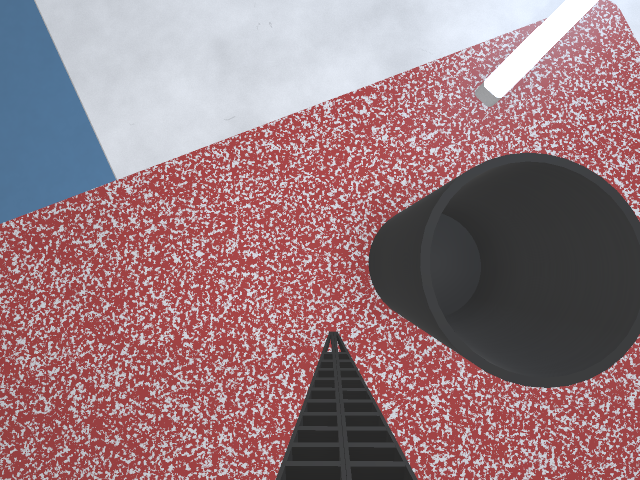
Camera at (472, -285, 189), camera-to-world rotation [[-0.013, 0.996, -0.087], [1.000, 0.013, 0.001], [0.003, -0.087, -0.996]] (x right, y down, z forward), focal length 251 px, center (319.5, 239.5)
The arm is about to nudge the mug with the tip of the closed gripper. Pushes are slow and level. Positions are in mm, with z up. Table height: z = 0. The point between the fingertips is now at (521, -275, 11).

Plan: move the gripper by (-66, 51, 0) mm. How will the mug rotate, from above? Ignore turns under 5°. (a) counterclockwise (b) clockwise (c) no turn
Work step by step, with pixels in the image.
The push goes from (333, 334) to (406, 238).
In the image, it goes mostly up.
The center of mass is at (464, 267). Projected to the push's height, it's at (440, 266).
The push's line passes left of the center of mass.
Pushing up, left of the center of mass, turns it clockwise.
Answer: b

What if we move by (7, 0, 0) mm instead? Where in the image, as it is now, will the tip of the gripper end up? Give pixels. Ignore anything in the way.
(333, 345)

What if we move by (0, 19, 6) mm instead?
(362, 336)

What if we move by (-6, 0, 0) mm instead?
(333, 324)
